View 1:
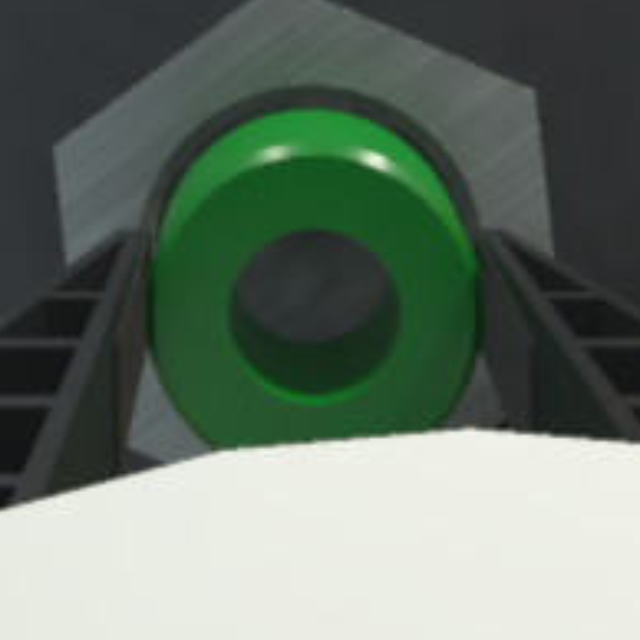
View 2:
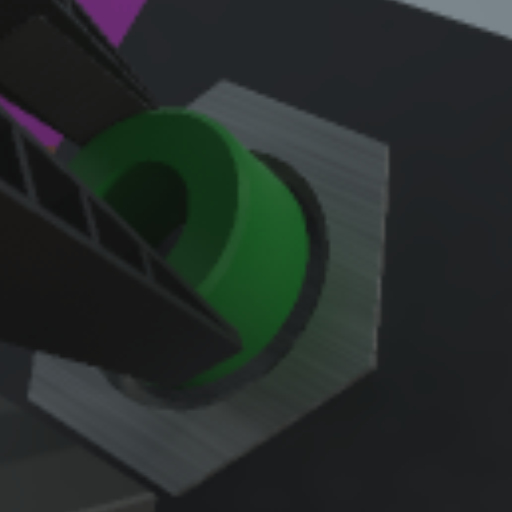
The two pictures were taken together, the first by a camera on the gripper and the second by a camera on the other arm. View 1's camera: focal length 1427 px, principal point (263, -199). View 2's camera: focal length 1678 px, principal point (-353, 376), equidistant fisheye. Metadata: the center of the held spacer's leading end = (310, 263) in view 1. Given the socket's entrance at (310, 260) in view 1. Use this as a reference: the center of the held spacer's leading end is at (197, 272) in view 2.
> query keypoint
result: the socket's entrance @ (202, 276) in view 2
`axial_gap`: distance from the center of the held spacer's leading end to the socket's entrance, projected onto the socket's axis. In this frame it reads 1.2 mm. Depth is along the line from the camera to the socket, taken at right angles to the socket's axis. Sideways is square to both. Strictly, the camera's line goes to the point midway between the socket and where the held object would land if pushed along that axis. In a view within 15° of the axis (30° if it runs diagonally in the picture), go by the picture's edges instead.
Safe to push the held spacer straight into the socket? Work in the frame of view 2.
Yes. It's lined up and straight, so guide it straight in.

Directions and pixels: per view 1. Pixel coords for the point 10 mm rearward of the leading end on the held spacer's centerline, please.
(312, 293)

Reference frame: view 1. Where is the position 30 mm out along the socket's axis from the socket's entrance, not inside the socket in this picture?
(319, 361)

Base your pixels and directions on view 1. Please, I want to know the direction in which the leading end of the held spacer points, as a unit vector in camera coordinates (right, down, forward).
[0.01, 0.01, 1.00]

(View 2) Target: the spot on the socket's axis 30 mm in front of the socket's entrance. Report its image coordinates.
(82, 182)

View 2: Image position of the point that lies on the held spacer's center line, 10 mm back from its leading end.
(160, 242)

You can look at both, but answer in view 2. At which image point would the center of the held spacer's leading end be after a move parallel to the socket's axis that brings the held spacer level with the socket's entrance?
(202, 276)

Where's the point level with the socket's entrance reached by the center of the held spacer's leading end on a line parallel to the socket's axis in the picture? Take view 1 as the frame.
(310, 260)
